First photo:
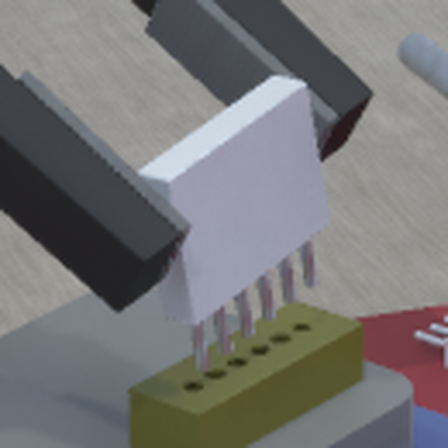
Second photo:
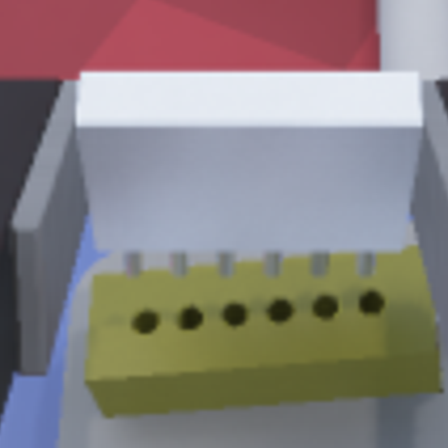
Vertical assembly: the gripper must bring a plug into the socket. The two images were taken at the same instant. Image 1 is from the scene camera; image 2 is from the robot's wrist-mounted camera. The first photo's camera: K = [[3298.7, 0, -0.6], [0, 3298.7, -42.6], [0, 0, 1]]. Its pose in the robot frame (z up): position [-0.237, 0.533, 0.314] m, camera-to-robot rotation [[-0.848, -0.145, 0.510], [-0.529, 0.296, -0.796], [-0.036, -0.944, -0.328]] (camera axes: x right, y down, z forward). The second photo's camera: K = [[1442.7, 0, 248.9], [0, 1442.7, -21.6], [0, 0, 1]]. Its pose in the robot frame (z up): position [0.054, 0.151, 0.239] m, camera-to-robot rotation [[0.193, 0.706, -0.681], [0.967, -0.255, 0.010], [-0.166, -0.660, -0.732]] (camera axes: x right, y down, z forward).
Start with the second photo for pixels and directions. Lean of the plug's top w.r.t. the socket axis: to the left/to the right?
Right

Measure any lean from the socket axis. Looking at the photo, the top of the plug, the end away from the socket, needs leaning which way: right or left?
left

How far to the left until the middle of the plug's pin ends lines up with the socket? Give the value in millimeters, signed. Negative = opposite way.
0.6

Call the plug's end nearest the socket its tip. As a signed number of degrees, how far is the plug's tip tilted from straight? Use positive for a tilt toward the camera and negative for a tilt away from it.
-6°

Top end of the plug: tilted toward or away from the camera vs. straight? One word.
toward

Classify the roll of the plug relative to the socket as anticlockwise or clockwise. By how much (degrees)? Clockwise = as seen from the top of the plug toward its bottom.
0°

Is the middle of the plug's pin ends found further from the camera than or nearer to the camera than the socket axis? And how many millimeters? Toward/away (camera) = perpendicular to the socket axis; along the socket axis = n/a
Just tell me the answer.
Further, 2.0 mm
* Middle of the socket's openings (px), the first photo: (248, 355)
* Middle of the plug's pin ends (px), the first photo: (258, 325)
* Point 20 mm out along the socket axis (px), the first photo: (246, 231)
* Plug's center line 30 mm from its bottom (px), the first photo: (226, 146)
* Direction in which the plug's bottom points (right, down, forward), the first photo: [0.19, 0.90, 0.40]
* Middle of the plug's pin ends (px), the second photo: (249, 269)
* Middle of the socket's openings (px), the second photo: (257, 311)
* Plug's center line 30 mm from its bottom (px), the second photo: (249, 116)
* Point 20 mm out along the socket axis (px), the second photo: (225, 214)
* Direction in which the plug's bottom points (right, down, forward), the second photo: [0.00, 0.63, 0.78]
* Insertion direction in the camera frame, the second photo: [0.17, 0.66, 0.73]
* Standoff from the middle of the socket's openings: 5.6 mm
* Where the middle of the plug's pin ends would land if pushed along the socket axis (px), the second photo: (257, 294)
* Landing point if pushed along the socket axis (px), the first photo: (259, 359)
